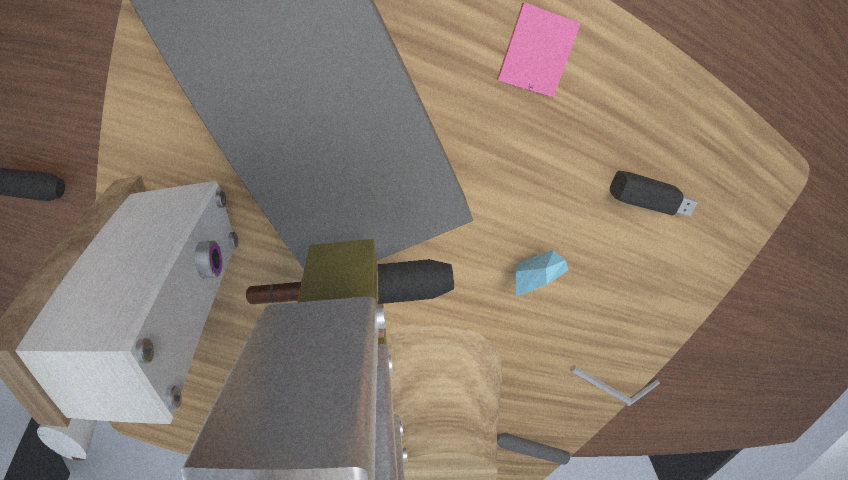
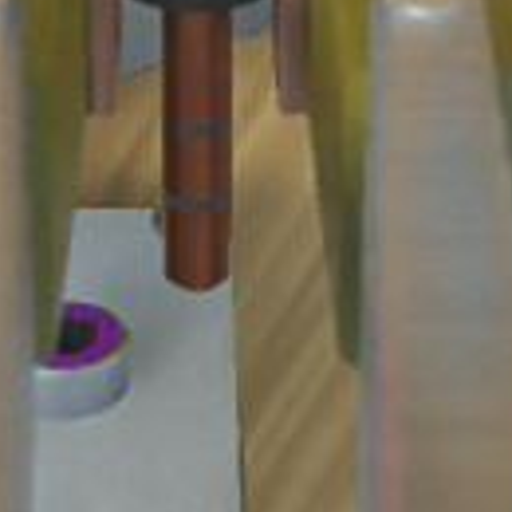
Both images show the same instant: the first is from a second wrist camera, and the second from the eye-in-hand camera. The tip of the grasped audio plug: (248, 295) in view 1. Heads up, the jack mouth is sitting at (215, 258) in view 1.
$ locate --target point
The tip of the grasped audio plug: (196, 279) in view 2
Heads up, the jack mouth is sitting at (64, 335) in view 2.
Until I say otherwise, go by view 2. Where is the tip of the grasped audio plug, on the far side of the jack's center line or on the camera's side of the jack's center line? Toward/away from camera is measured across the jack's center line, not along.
camera's side
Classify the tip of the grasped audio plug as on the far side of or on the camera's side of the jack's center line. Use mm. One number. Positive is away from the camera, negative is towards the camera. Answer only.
-5.7
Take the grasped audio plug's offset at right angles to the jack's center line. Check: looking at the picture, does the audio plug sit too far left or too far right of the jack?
Too far right
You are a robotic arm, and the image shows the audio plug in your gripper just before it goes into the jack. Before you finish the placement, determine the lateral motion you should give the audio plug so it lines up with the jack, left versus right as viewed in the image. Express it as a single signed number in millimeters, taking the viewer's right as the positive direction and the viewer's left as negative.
-12.7 mm
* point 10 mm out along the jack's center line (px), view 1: (242, 256)
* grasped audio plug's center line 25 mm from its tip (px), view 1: (317, 289)
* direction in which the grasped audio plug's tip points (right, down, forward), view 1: [-0.99, 0.10, -0.04]
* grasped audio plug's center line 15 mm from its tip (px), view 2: (196, 135)
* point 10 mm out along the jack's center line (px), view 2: (61, 245)
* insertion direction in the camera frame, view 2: [0.00, 0.94, 0.34]
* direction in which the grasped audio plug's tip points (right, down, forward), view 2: [0.00, 0.94, 0.34]
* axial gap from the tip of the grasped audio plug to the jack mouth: 9.4 mm
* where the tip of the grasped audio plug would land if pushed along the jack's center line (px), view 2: (196, 365)
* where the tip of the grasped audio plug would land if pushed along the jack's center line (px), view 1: (223, 297)
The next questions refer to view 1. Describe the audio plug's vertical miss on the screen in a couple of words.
Too far down
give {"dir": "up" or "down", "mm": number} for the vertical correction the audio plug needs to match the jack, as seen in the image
{"dir": "up", "mm": 13.4}
